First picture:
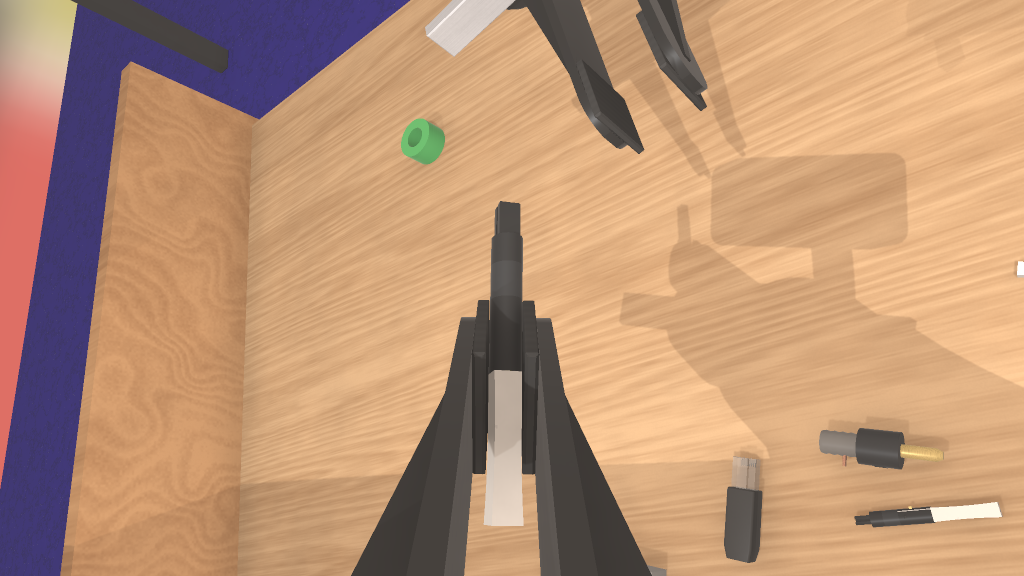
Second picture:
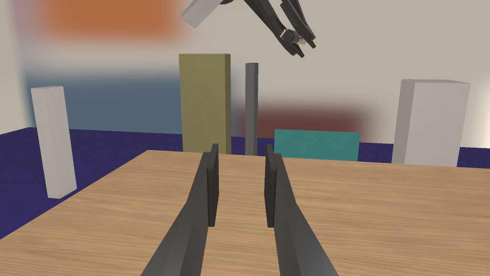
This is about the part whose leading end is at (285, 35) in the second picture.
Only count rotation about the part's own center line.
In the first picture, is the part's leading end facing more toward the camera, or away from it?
Away
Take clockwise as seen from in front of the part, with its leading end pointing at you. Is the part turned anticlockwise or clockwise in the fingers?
Anticlockwise
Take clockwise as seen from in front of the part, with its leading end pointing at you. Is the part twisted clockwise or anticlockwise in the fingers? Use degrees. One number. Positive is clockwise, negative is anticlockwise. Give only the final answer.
-14
